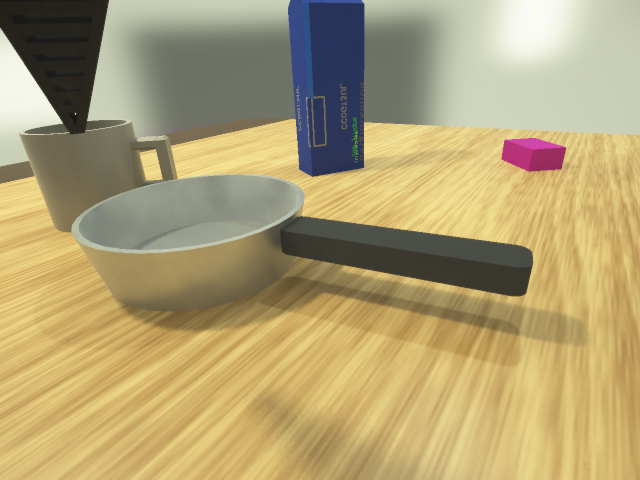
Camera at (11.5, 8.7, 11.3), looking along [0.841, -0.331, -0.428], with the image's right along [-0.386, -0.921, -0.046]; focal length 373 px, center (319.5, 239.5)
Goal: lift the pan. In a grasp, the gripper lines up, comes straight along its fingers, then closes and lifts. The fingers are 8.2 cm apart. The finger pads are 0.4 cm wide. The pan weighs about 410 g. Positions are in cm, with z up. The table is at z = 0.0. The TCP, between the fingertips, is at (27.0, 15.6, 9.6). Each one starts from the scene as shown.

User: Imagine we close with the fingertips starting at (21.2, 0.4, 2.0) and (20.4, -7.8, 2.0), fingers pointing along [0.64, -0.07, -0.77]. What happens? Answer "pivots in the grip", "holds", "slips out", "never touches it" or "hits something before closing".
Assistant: slips out

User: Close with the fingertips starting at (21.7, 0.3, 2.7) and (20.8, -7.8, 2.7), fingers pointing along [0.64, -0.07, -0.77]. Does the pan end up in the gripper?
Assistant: No.
